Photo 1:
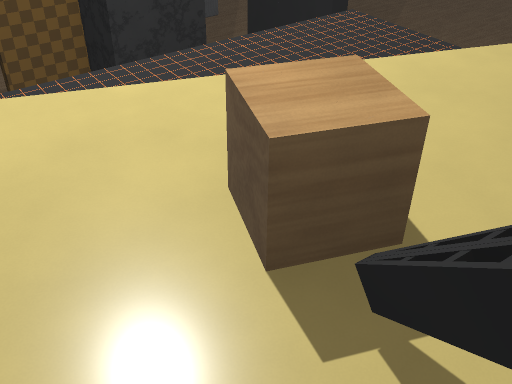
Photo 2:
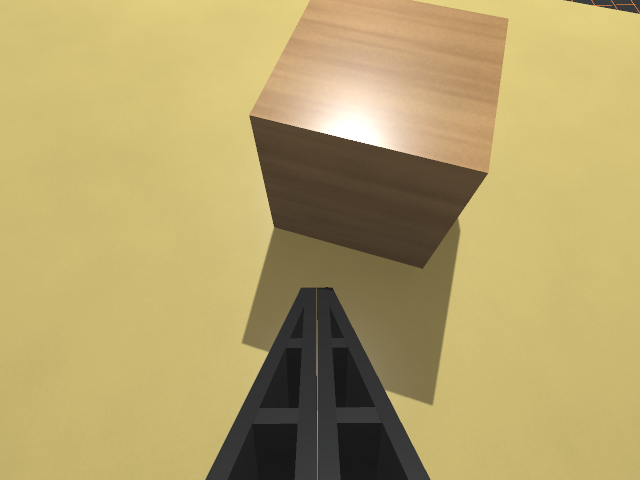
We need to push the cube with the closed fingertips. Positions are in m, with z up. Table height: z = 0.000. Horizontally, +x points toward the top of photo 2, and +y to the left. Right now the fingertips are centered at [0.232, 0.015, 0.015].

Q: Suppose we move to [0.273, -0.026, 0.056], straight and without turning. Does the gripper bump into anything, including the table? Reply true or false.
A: true

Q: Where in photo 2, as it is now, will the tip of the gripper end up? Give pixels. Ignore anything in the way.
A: [500, 86]
